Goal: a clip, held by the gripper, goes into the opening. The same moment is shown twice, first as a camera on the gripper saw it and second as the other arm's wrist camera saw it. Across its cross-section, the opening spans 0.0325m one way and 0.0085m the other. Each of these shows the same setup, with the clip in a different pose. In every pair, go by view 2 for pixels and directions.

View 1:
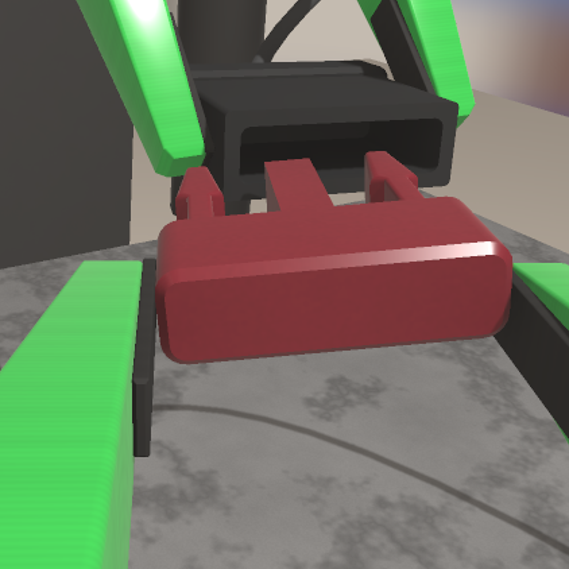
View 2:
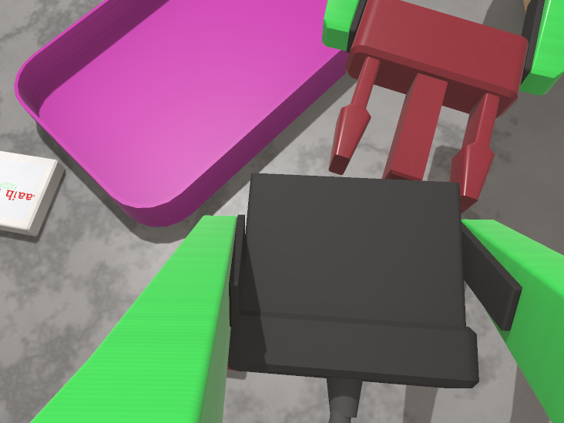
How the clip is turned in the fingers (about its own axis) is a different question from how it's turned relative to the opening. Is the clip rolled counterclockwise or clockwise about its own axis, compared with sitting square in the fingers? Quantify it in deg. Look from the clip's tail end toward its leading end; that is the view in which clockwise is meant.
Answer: Counterclockwise, 6°
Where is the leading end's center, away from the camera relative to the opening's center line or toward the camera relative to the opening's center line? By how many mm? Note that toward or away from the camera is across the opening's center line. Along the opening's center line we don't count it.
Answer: Away, 5.1 mm
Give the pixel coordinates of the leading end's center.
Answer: (399, 184)

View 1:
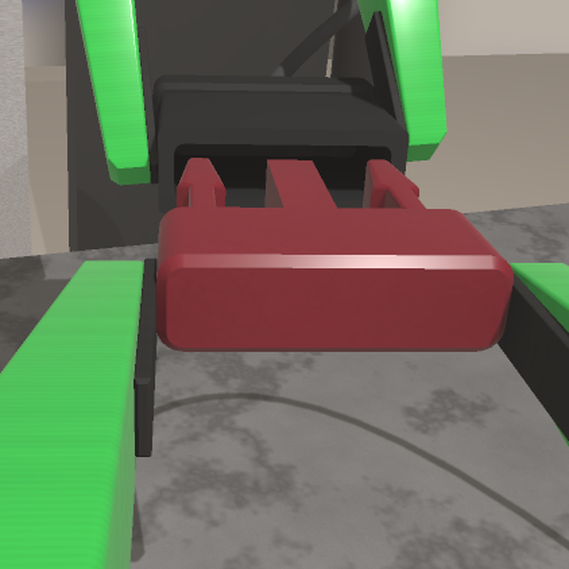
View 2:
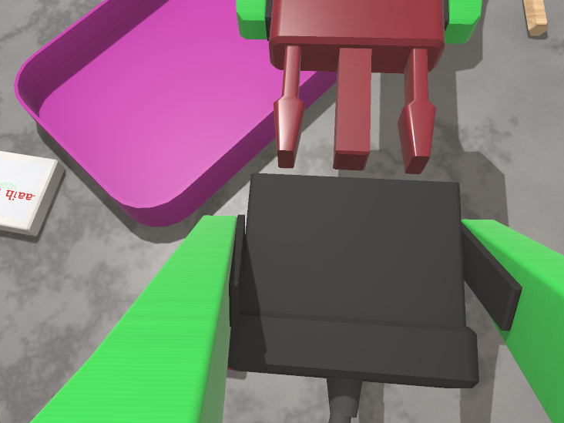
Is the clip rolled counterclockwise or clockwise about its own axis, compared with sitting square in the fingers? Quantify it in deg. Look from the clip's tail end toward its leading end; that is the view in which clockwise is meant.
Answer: 0°
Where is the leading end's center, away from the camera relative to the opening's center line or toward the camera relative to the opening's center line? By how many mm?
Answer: 0.0 mm
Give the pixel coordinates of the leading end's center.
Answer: (350, 162)

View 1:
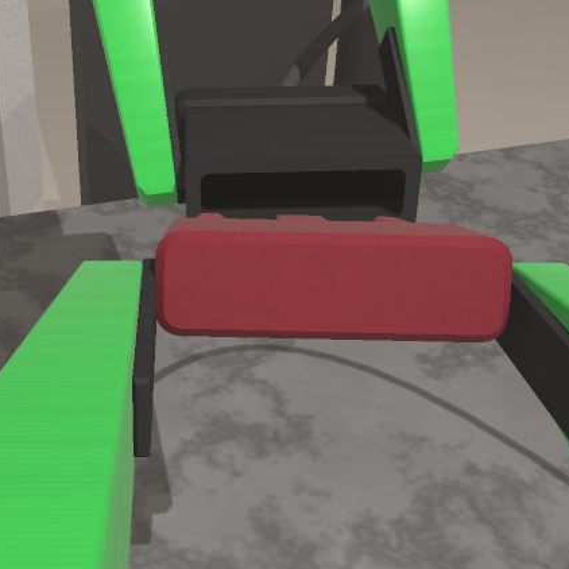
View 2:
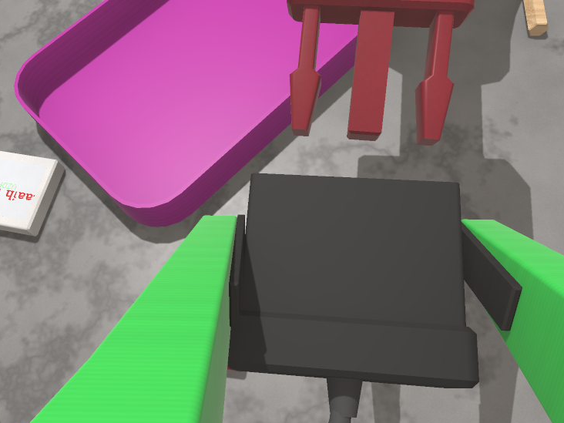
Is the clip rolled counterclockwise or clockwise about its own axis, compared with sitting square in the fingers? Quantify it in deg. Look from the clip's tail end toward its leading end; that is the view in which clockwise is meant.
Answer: Clockwise, 1°
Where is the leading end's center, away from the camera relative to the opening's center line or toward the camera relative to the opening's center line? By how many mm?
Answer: Away, 1.8 mm
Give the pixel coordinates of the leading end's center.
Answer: (363, 137)

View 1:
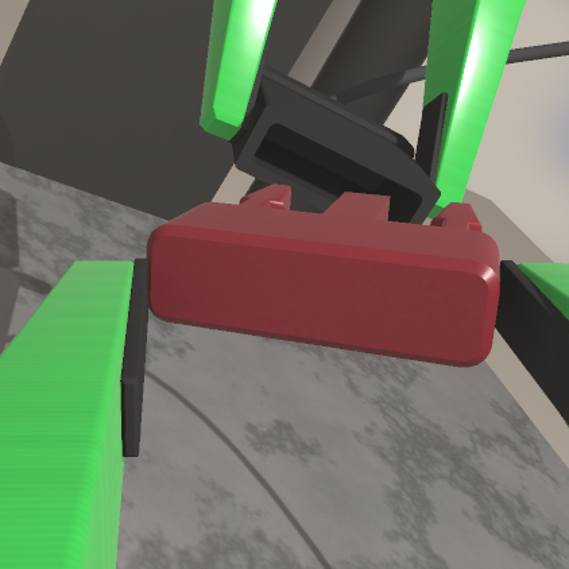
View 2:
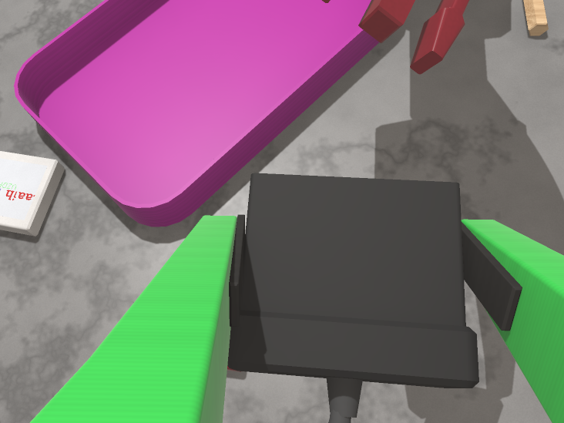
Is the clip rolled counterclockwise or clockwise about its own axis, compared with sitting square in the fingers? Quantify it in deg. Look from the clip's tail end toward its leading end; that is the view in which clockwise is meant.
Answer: Clockwise, 2°
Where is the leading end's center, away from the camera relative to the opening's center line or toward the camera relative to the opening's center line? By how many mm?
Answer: Toward, 3.3 mm
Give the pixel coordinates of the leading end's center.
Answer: (379, 26)

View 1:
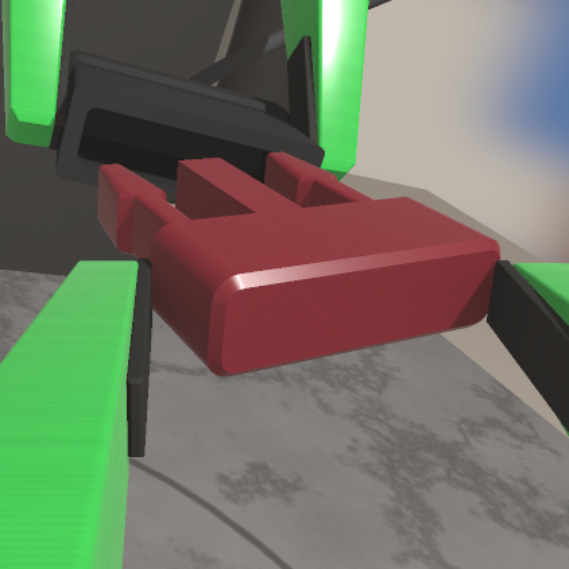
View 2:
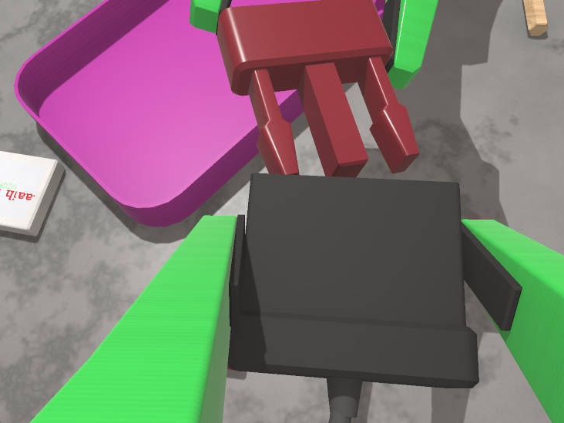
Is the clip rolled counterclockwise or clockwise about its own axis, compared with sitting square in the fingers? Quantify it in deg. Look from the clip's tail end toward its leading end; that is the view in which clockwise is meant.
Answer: Clockwise, 3°
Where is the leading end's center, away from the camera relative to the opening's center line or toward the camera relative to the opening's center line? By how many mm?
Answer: Away, 2.1 mm
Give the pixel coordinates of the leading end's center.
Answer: (348, 173)

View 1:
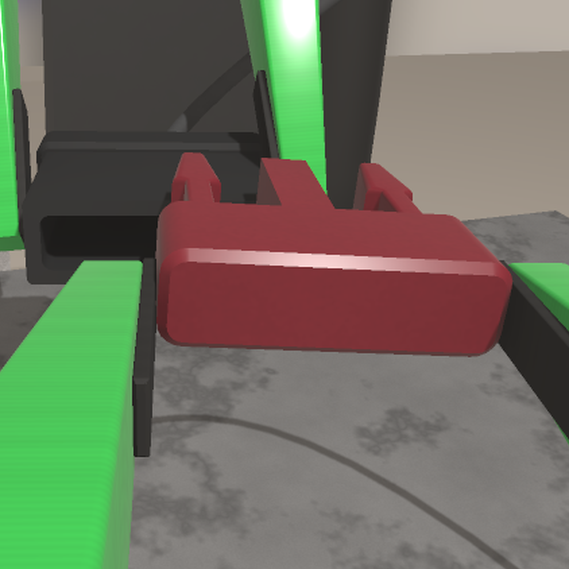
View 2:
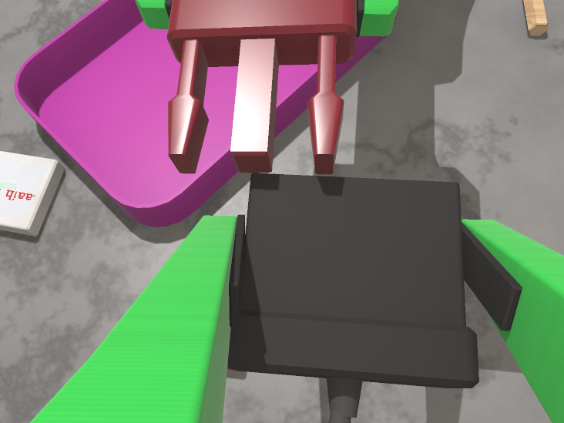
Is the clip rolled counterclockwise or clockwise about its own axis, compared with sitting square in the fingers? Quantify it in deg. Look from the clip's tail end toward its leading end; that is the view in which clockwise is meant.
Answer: Clockwise, 3°
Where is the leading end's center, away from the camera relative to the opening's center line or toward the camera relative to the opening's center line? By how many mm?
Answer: Toward, 9.1 mm
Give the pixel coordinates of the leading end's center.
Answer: (251, 164)
